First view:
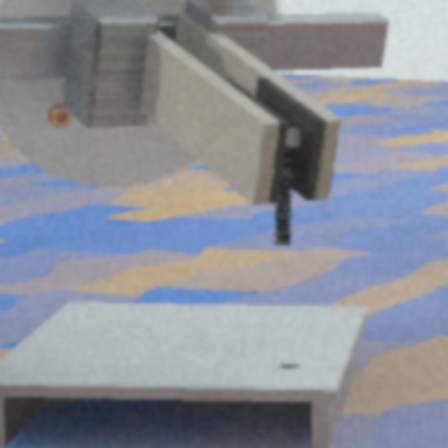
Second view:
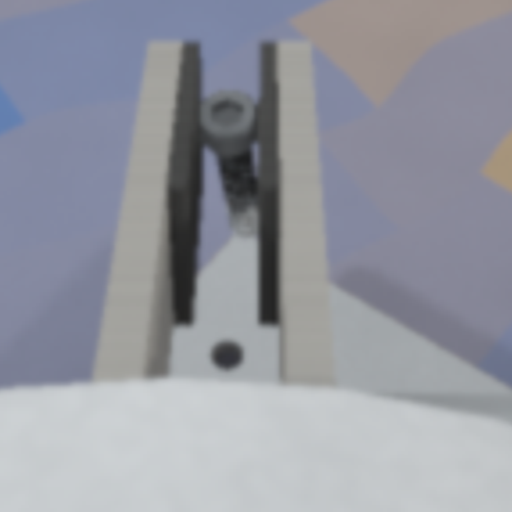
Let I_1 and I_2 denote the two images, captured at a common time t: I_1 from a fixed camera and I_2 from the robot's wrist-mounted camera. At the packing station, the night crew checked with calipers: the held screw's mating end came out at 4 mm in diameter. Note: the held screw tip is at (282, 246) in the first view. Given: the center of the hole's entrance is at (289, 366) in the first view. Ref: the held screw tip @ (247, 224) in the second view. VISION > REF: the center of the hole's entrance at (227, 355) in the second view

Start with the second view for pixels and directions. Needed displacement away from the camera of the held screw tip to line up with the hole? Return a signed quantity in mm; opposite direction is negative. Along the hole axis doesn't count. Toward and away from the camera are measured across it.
-2.5
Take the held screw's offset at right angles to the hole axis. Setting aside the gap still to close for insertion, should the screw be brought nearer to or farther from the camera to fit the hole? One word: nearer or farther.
nearer
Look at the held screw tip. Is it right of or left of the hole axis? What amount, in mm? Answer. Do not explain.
2.8 mm right
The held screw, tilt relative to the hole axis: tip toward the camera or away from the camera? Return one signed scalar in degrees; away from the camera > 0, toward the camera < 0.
+6.9
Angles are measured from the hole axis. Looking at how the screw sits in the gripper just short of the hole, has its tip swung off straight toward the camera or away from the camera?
Its tip has swung 6.9° away from the camera.
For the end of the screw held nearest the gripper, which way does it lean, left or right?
left
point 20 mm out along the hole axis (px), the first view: (289, 263)
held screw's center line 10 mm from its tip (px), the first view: (283, 192)
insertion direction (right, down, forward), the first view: [-0.01, 0.98, 0.18]
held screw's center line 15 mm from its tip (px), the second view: (233, 151)
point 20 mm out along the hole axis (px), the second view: (223, 263)
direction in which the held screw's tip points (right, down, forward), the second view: [0.08, 0.58, 0.81]
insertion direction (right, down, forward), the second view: [0.00, 0.68, 0.74]
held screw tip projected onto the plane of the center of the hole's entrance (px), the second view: (248, 337)
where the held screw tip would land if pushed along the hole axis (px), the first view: (283, 370)
